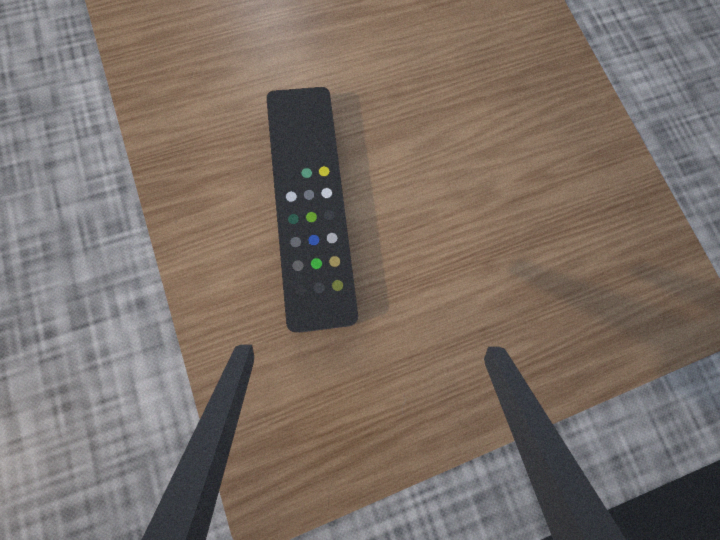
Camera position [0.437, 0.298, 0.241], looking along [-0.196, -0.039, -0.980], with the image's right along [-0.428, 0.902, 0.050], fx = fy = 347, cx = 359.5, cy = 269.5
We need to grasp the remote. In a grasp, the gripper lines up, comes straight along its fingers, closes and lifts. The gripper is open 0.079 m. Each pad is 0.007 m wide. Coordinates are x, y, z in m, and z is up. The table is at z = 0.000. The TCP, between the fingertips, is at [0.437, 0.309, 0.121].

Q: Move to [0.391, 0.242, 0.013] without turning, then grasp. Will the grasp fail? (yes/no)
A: no

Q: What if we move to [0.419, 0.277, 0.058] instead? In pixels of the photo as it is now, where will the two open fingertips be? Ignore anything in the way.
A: [247, 287] and [397, 290]

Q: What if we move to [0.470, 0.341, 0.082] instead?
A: [305, 453] and [489, 452]
